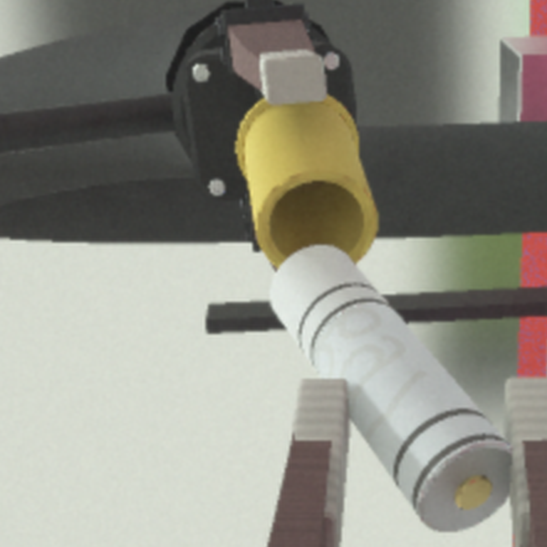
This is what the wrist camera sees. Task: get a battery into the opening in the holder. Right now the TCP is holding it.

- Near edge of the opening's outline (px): (308, 184)
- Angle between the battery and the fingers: 27 degrees
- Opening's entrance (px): (317, 227)
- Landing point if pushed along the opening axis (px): (309, 273)
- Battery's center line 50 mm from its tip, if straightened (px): (348, 450)
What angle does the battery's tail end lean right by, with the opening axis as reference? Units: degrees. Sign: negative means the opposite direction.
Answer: +16
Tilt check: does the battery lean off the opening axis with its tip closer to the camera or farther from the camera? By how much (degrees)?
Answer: Closer, 2 degrees
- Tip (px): (312, 285)
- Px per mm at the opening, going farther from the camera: 4.5
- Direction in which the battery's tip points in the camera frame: [-0.44, -0.58, 0.68]
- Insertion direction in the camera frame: [-0.18, -0.64, 0.75]
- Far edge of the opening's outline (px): (326, 267)
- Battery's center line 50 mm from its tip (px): (427, 433)
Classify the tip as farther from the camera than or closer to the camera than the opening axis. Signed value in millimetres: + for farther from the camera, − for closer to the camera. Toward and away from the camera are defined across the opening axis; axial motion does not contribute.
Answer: +9.9
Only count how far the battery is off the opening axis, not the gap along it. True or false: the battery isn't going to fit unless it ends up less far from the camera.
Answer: True
